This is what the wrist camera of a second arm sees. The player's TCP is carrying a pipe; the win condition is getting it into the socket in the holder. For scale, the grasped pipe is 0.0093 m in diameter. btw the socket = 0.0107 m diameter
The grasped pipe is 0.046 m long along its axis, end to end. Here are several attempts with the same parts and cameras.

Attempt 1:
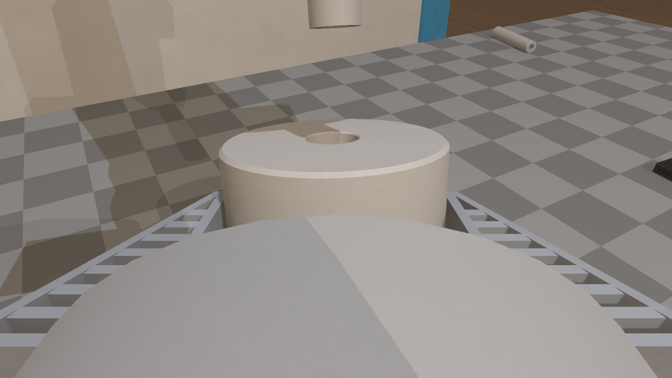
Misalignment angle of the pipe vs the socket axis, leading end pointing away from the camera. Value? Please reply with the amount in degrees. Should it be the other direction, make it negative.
-2

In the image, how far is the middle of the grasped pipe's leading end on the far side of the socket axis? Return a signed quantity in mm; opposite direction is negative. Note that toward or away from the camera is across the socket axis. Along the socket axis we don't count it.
-4.1
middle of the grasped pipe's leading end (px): [335, 26]
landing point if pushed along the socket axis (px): [338, 142]

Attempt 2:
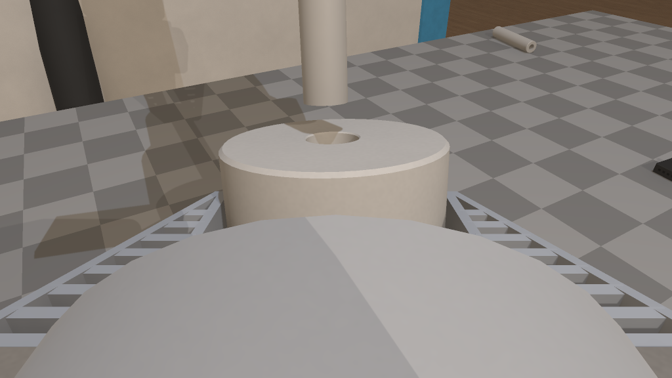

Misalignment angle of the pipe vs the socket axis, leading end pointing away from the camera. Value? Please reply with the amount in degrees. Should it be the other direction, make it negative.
0

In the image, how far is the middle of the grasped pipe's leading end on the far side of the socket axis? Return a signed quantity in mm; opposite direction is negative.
5.6
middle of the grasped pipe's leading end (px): [325, 102]
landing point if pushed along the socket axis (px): [326, 131]

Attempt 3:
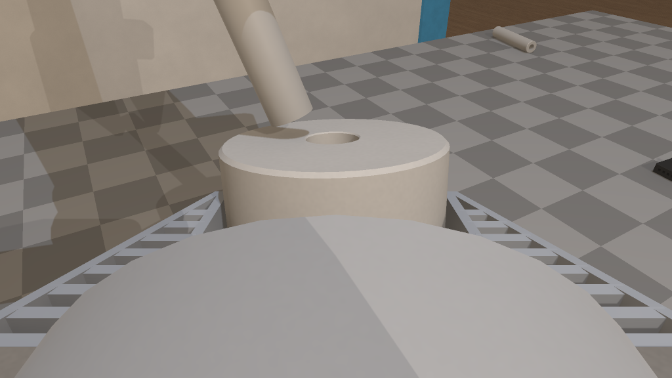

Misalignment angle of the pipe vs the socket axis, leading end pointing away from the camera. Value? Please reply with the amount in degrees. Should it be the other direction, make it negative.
3

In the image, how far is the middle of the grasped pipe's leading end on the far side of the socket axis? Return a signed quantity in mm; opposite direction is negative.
3.5
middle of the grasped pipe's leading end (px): [291, 116]
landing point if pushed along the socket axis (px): [293, 135]

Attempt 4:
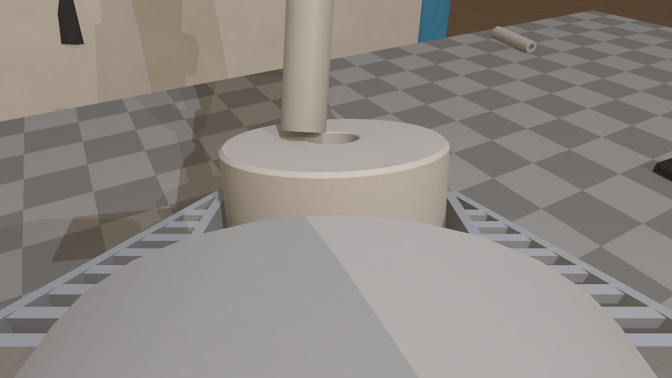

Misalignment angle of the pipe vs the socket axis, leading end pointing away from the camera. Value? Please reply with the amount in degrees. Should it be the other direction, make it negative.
-10

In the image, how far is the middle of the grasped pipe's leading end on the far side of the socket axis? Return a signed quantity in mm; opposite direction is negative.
2.1
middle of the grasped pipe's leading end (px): [303, 131]
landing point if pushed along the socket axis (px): [303, 136]

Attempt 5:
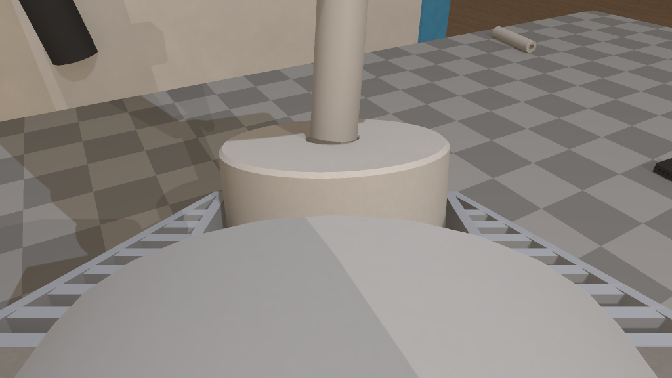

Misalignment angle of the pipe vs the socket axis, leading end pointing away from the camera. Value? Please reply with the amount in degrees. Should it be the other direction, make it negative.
-1

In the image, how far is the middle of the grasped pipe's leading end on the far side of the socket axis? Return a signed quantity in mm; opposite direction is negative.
-1.8
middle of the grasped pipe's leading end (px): [333, 136]
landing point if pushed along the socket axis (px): [333, 139]

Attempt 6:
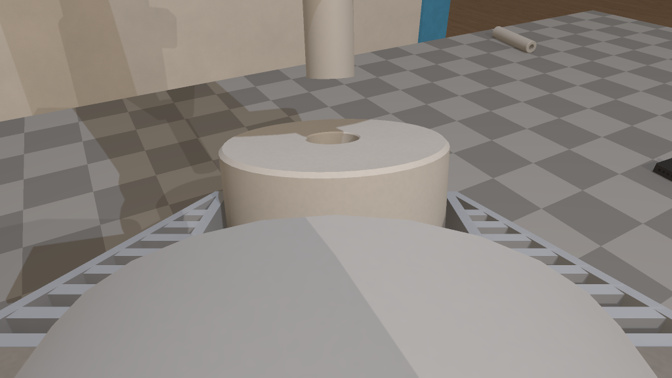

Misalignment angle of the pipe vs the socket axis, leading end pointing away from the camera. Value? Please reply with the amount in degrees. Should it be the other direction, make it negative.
0

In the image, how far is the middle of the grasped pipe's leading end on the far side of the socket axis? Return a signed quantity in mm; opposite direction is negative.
0.0
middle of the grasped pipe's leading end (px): [330, 76]
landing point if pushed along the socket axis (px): [332, 137]

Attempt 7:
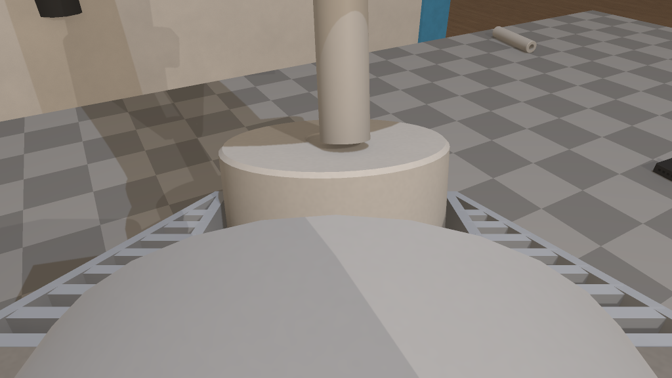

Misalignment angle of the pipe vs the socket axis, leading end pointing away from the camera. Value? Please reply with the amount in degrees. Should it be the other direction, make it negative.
-3

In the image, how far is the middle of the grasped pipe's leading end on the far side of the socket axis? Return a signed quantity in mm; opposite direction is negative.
-7.8
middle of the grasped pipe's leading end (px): [345, 139]
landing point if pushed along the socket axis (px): [345, 146]

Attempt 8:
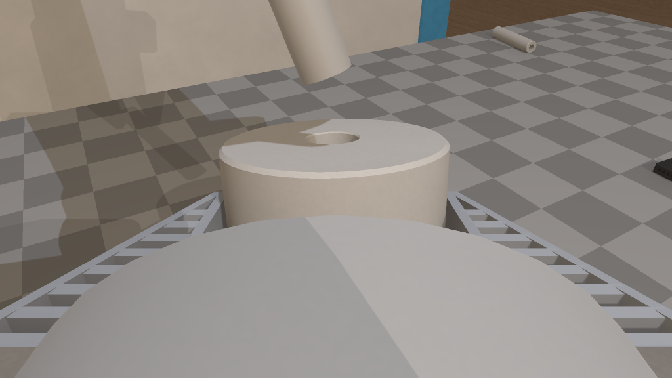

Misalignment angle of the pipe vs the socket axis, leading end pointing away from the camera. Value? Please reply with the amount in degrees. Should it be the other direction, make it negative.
5

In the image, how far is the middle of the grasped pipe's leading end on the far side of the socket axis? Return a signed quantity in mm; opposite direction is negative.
-7.6
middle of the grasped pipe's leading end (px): [326, 74]
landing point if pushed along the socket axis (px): [329, 146]
